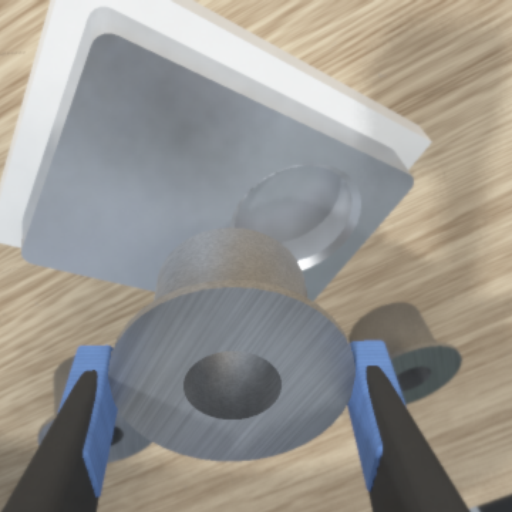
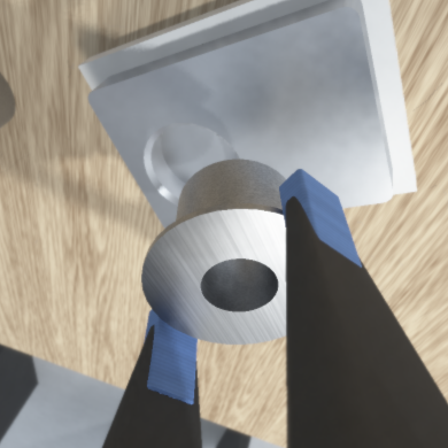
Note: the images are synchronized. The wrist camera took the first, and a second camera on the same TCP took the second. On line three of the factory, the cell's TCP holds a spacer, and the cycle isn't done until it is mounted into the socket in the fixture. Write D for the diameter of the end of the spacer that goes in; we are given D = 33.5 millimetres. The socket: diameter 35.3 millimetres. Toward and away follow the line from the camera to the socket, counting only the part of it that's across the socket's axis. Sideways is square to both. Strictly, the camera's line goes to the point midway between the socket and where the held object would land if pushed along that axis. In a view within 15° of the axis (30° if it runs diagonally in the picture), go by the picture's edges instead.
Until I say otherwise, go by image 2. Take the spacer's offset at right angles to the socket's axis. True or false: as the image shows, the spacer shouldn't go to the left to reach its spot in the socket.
False
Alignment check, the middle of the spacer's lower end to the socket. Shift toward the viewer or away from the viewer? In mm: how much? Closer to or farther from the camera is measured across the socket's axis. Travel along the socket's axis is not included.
Away, 22 mm
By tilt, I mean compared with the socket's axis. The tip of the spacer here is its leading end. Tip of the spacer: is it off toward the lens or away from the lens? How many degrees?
Away from the lens, 8°
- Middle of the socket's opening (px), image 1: (295, 223)
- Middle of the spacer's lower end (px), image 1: (231, 293)
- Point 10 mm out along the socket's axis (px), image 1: (306, 246)
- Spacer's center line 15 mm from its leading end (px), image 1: (231, 337)
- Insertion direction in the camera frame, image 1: [-0.22, -0.77, 0.60]
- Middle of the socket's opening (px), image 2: (193, 171)
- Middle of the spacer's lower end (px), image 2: (237, 210)
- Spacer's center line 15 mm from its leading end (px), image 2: (238, 245)
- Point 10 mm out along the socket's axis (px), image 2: (184, 187)
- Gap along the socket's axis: 34 mm
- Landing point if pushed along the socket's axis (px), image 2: (262, 149)
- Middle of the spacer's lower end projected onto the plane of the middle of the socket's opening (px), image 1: (204, 201)
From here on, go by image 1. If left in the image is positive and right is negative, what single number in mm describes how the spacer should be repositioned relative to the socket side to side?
-21 mm
